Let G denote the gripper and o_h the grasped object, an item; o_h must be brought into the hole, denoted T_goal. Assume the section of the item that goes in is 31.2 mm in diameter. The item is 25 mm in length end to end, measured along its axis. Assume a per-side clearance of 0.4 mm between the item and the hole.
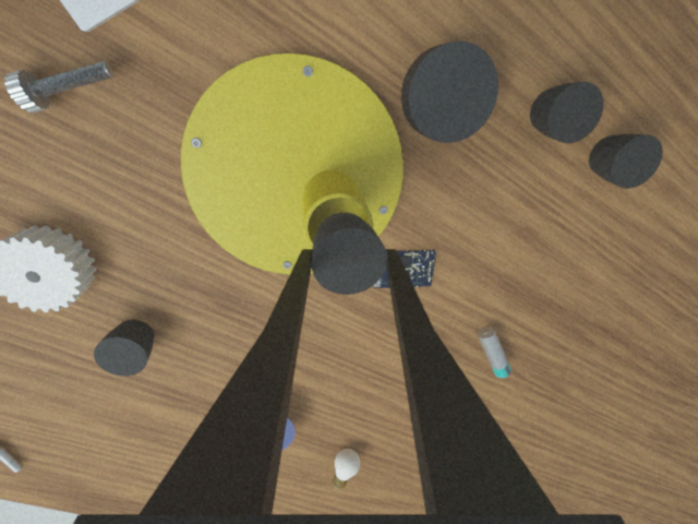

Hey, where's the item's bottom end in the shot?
(343, 236)
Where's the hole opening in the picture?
(338, 227)
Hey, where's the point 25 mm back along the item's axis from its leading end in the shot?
(349, 262)
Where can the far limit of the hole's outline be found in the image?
(346, 254)
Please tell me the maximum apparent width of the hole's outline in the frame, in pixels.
62 px
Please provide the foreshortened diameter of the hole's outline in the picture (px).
58 px
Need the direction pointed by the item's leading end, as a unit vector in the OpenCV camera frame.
[-0.13, -0.50, 0.85]
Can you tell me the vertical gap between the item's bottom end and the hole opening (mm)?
11.4 mm
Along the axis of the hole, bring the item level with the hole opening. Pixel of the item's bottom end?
(340, 228)
